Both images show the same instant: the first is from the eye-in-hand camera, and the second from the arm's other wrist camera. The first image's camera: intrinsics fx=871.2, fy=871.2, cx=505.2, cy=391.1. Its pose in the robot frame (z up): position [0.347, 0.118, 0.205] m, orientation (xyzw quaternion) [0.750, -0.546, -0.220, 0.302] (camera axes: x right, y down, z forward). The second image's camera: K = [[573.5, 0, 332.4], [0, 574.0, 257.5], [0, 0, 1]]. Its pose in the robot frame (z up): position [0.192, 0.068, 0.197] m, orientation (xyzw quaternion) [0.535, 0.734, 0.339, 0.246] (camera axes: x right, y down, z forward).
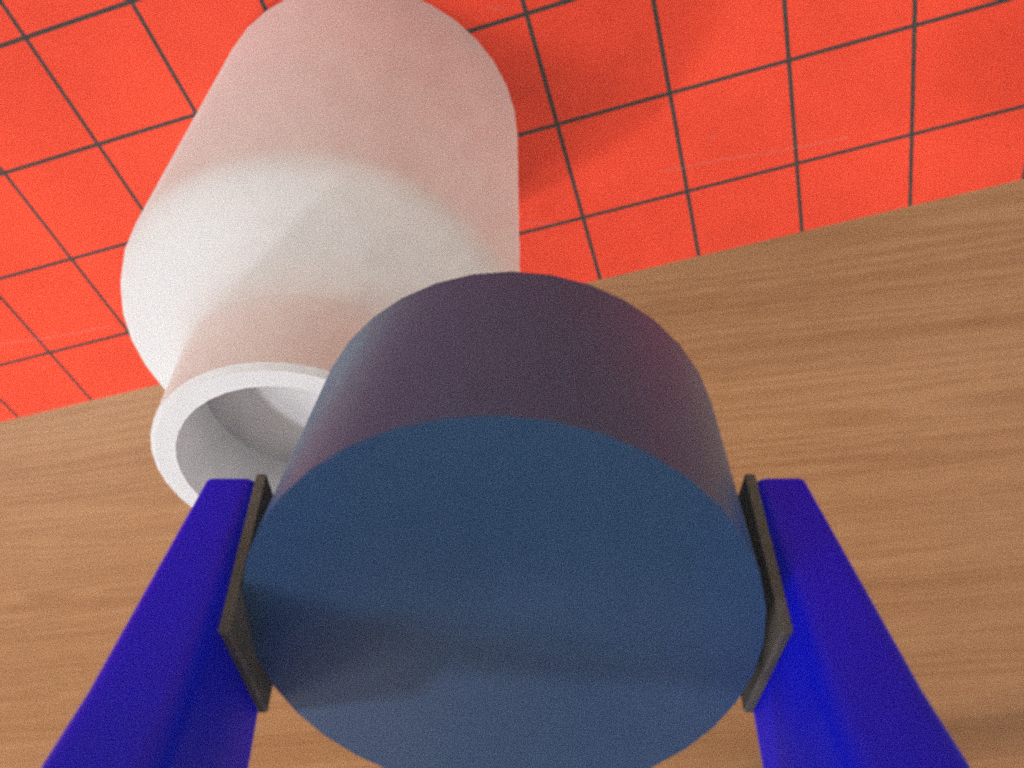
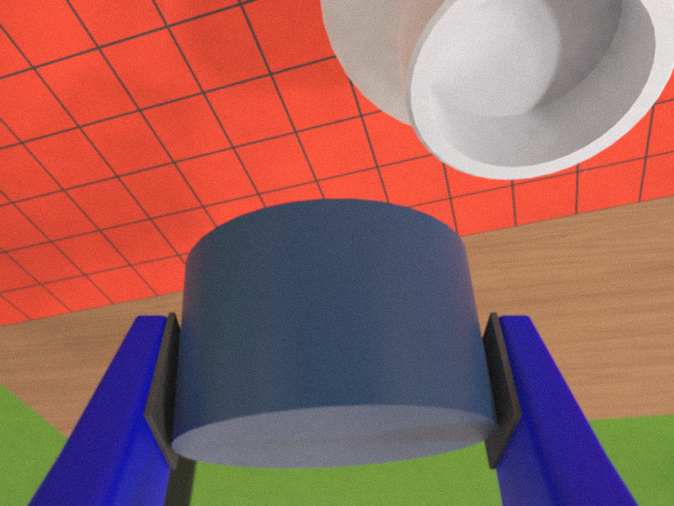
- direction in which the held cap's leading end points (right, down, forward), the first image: [0.05, -0.52, 0.85]
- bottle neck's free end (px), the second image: [538, 83]
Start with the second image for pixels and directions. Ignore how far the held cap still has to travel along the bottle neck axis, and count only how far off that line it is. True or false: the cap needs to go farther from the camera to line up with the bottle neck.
False
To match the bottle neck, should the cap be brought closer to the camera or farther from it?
Closer
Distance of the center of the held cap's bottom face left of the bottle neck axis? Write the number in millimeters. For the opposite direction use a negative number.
41.3
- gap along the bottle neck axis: 20.6 mm
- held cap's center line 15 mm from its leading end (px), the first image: [508, 533]
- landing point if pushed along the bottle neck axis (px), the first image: [513, 347]
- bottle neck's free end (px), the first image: [291, 467]
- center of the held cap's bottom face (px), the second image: [326, 274]
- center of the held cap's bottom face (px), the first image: [514, 455]
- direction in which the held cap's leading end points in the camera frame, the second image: [-0.05, -0.88, 0.46]
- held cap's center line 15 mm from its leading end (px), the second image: [331, 353]
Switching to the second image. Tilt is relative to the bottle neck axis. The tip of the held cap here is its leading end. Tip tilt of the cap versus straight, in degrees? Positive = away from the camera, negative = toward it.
-13°
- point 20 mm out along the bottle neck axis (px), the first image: [267, 570]
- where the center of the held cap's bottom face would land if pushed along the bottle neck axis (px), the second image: [327, 195]
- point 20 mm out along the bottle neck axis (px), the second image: [569, 160]
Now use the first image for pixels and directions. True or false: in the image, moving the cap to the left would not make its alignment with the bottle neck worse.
True
